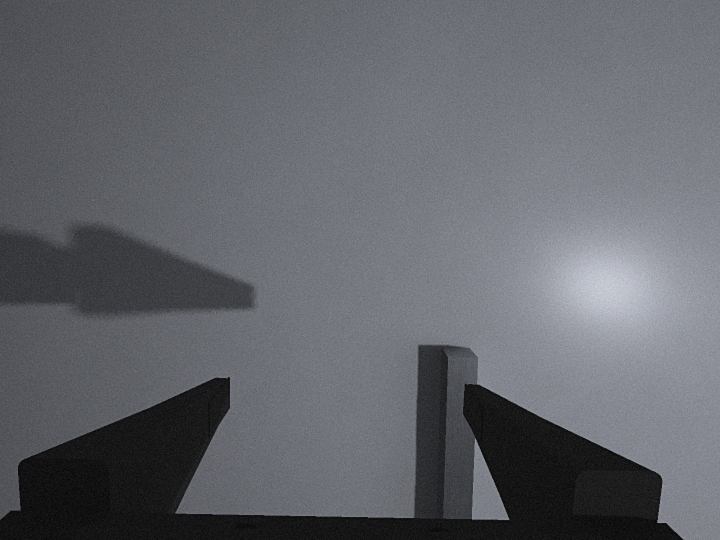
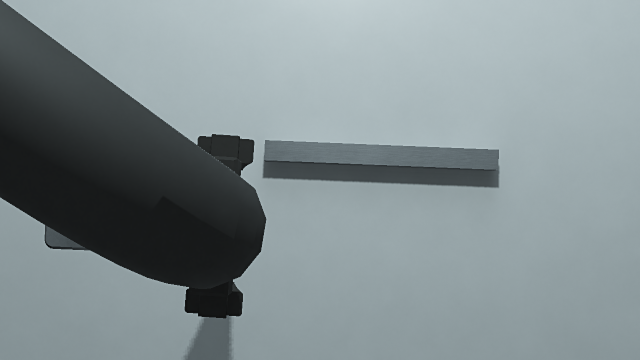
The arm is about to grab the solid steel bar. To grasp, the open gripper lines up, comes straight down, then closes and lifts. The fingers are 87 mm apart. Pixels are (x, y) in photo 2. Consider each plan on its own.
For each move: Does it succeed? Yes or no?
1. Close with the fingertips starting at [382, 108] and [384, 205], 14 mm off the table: Yes
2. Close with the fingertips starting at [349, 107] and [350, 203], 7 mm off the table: Yes
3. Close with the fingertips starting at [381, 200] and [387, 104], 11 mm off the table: Yes
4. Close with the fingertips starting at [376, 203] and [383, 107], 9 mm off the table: Yes
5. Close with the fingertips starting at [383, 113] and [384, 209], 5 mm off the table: Yes
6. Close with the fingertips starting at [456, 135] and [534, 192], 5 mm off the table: No
